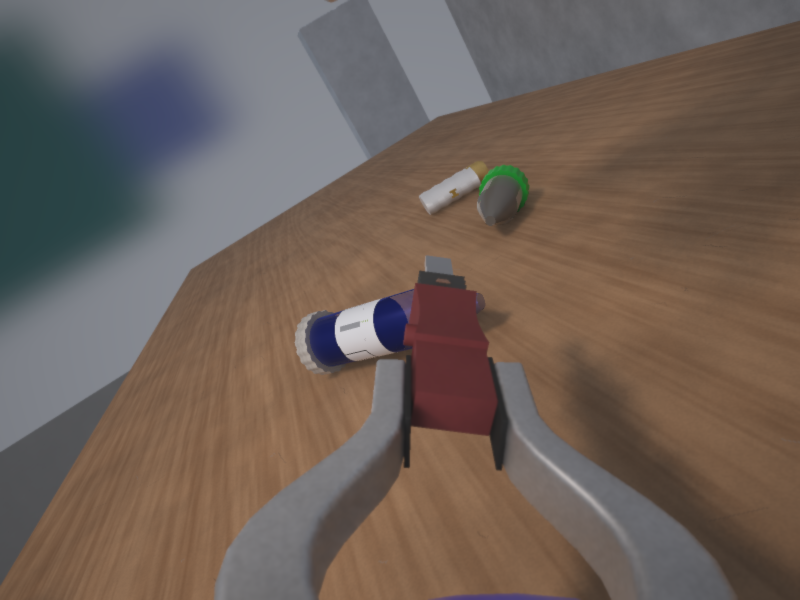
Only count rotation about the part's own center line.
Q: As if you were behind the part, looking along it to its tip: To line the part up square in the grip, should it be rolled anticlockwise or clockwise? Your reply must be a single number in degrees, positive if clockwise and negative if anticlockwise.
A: -7
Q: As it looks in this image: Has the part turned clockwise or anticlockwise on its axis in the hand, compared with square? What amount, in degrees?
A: 7° clockwise
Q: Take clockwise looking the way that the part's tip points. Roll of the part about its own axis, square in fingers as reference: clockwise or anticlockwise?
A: Clockwise
